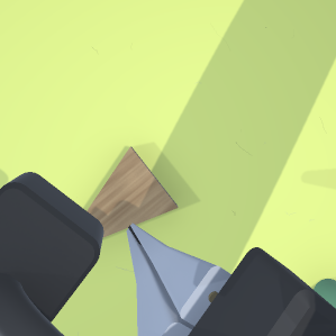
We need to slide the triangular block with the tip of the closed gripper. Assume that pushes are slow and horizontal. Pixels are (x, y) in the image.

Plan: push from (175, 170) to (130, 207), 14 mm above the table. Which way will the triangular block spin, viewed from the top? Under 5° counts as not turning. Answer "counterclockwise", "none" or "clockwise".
clockwise
